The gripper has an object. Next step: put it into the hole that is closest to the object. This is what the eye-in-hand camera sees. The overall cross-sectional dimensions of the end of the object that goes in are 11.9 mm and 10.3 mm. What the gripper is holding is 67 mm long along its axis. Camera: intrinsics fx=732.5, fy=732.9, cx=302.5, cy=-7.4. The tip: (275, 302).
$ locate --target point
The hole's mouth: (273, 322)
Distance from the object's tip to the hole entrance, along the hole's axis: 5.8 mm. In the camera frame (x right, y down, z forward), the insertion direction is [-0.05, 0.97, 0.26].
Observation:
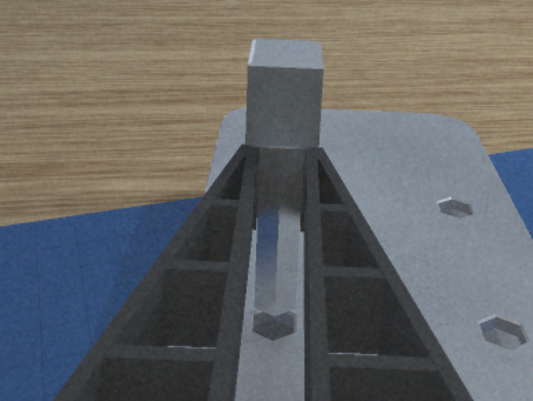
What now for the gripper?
It's lined up and straight, so guide it straight in.

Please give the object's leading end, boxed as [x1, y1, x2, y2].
[256, 289, 293, 315]

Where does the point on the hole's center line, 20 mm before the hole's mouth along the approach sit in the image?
(276, 253)

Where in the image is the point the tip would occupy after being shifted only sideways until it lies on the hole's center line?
(274, 302)

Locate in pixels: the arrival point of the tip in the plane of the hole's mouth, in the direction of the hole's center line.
(274, 321)
